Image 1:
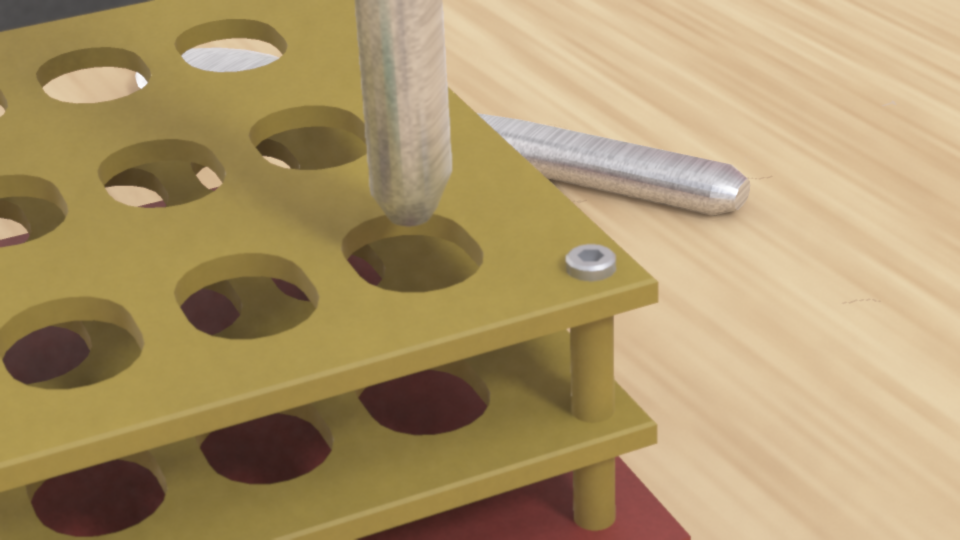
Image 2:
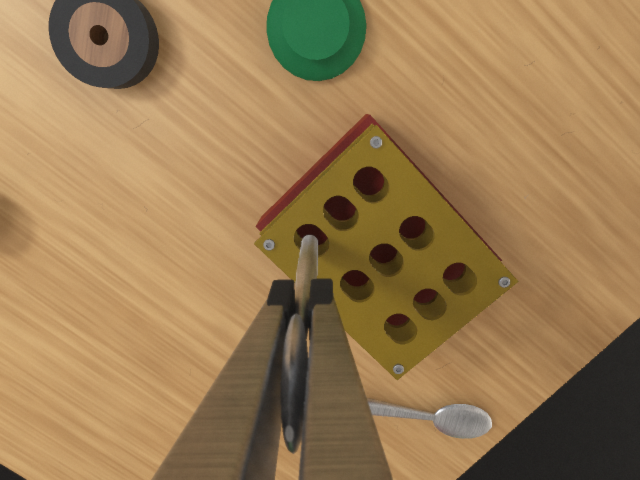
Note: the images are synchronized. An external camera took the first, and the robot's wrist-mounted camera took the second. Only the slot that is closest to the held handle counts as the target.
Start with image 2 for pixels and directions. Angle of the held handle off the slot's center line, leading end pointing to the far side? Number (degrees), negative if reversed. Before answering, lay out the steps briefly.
If it were straight, the held handle would be seen about 16° from end-on
It's seen about 16° from end-on
Its back end leans 16 - 16 = 0°
So: 0
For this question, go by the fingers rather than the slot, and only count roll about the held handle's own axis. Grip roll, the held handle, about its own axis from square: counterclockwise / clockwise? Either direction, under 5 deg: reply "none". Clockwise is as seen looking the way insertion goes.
none
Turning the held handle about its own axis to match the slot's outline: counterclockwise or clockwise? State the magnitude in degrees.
42 deg counterclockwise
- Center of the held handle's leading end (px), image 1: (413, 211)
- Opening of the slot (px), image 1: (411, 250)
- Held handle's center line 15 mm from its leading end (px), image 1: (405, 90)
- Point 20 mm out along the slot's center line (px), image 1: (400, 91)
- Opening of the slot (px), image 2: (311, 241)
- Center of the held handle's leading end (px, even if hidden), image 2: (310, 244)
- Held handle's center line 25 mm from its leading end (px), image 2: (308, 260)
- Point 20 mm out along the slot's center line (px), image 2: (310, 253)
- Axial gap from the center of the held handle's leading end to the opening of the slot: 5.1 mm
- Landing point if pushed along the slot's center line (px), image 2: (310, 241)
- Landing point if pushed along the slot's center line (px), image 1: (416, 250)
